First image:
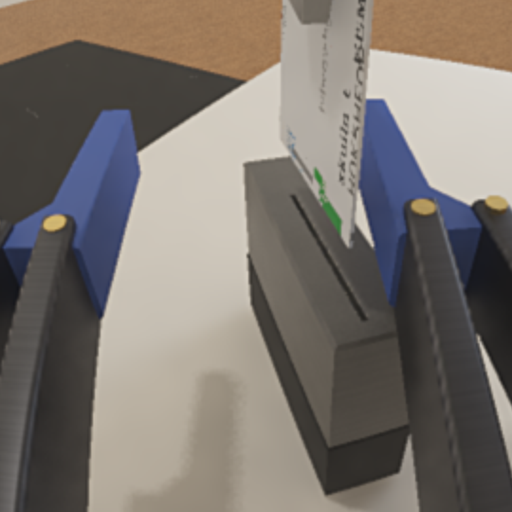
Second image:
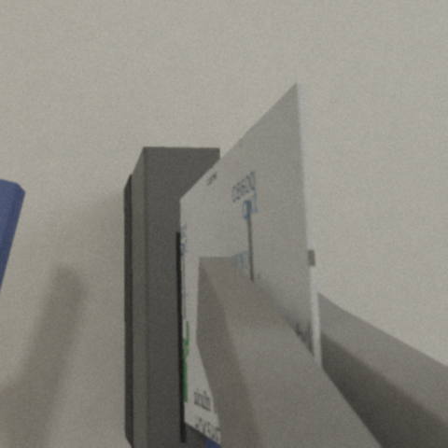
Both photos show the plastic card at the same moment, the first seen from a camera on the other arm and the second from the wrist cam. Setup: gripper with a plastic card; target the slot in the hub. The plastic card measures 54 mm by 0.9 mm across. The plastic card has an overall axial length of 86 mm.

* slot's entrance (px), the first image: [323, 248]
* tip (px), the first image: [310, 185]
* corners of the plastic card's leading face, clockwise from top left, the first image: [280, 141], [284, 141], [350, 244], [346, 245]
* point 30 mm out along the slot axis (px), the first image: [326, 139]
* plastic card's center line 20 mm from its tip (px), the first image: [313, 109]
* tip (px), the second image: [184, 306]
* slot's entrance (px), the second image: [181, 334]
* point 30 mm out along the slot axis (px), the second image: [202, 333]
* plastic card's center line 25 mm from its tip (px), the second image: [206, 301]
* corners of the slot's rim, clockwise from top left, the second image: [176, 235], [181, 235], [186, 439], [180, 439]
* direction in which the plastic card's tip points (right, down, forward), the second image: [-0.04, 0.24, 0.97]
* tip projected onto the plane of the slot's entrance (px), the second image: [174, 308]
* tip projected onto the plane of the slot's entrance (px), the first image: [309, 234]
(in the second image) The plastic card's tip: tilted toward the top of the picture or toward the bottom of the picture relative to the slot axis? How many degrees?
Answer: 0°
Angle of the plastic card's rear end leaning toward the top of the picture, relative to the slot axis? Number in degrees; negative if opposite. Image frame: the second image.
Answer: 0
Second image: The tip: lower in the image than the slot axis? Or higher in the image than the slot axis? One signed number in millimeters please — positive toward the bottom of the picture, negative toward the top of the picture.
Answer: -7
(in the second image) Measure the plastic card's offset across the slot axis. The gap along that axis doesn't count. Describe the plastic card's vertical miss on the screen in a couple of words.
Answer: Too far up
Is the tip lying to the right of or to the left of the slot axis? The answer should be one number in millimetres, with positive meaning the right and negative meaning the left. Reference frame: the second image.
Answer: -1
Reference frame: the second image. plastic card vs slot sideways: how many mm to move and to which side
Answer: 1 mm, right
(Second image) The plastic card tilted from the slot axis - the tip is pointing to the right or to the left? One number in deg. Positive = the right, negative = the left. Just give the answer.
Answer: -1
